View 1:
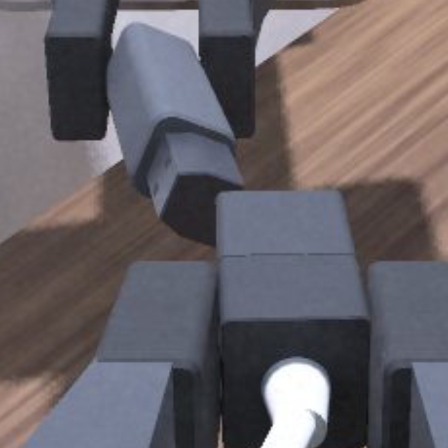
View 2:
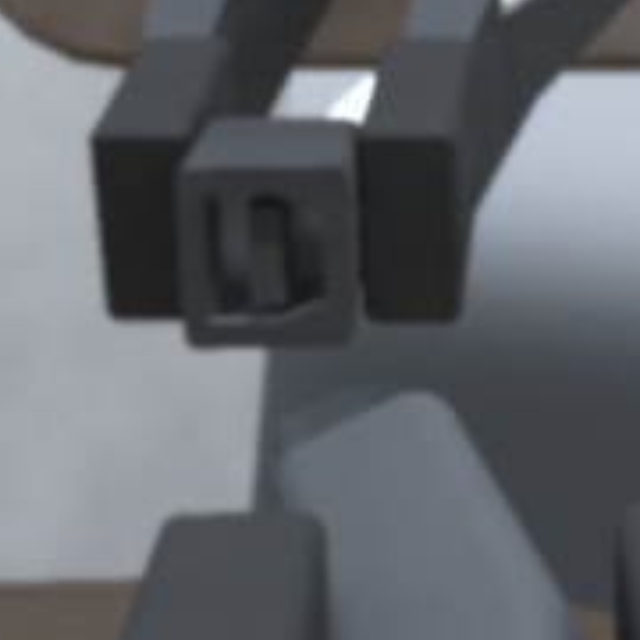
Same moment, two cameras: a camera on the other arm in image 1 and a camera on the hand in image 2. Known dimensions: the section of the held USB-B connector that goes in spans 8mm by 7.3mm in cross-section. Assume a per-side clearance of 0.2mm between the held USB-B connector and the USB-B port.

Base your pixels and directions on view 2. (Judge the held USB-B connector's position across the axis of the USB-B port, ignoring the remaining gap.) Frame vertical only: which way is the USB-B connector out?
Toward the bottom
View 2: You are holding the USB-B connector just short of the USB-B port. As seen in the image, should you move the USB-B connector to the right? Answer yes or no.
No
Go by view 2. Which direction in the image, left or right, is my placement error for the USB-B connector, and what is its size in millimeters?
Right, 7.2 mm
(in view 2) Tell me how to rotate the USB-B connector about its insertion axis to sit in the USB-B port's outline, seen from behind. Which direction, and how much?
Clockwise, 24 degrees
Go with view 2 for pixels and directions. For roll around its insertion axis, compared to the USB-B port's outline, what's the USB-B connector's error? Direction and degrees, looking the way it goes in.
Counterclockwise 24°
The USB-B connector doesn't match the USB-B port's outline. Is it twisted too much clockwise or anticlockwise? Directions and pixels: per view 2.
anticlockwise
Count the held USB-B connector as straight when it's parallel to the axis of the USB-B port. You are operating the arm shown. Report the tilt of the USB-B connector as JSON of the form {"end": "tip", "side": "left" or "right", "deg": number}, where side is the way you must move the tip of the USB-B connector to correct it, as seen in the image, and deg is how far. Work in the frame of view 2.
{"end": "tip", "side": "right", "deg": 8}
